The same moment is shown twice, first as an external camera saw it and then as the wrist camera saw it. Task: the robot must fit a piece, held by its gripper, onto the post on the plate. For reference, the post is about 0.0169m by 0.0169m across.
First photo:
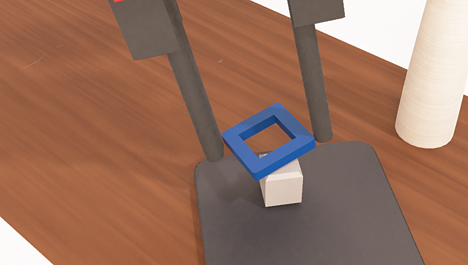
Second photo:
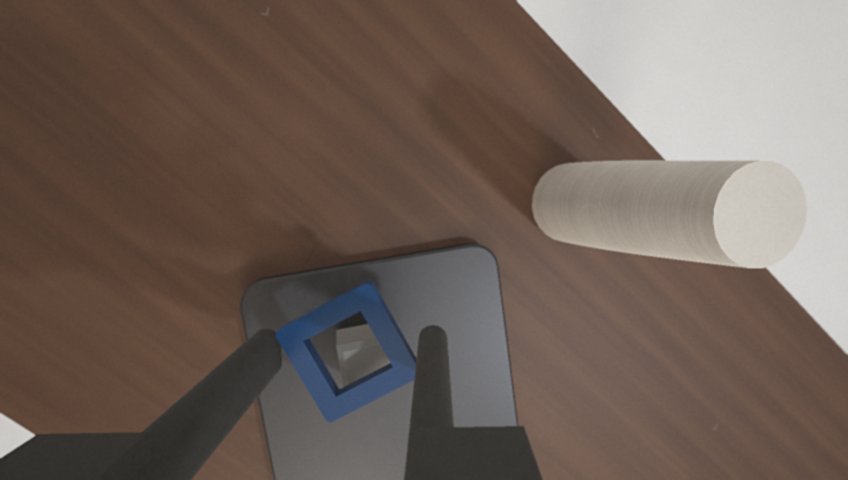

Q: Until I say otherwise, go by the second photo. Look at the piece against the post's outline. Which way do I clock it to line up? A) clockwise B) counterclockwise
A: A

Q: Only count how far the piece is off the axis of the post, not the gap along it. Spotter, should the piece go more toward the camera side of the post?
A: No

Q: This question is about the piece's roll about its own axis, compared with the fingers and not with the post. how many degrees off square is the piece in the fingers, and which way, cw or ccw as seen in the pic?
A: 27° ccw

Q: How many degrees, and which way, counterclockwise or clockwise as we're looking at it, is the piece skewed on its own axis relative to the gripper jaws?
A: 27 degrees counterclockwise

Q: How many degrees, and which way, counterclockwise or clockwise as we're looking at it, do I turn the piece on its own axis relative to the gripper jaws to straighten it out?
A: 27 degrees clockwise

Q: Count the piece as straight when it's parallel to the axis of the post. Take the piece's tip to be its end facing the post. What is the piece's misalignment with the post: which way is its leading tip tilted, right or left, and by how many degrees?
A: Right, 11 degrees

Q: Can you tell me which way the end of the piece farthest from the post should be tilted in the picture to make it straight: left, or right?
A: Right

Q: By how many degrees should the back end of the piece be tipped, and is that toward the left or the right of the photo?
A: 11°, toward the right.

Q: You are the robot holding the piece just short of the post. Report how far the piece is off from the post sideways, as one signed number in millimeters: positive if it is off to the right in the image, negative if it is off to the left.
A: -4 mm
